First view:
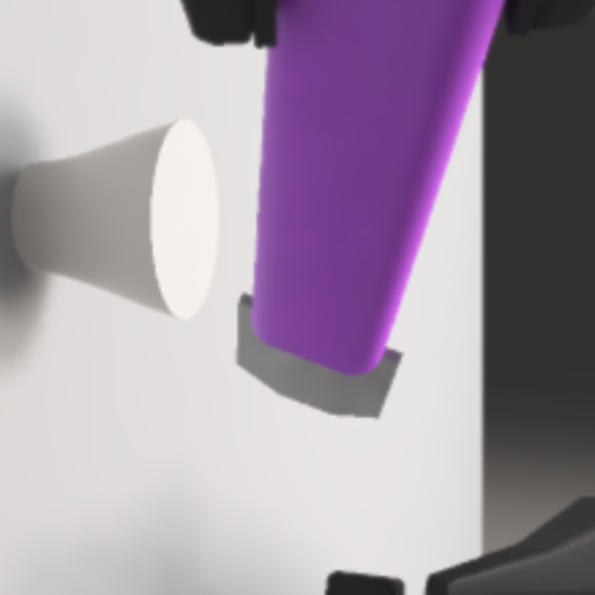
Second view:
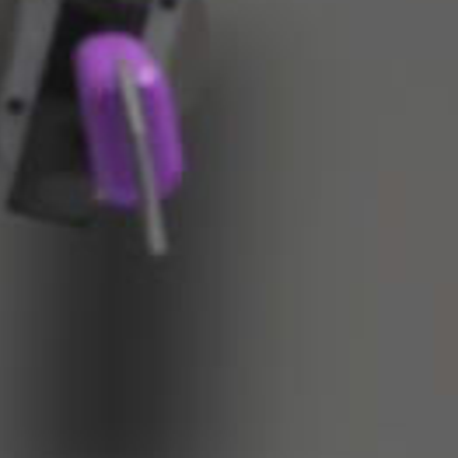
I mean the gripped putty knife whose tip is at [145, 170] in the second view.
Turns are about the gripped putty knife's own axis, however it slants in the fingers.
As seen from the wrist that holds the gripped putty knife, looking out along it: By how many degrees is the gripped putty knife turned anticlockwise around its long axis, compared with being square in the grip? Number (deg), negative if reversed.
-26
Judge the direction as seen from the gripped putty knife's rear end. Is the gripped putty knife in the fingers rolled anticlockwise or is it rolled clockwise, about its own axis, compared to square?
clockwise
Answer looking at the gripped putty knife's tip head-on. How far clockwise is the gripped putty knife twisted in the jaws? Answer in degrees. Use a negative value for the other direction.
-26
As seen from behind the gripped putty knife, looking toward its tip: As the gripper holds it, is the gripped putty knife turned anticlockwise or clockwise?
clockwise
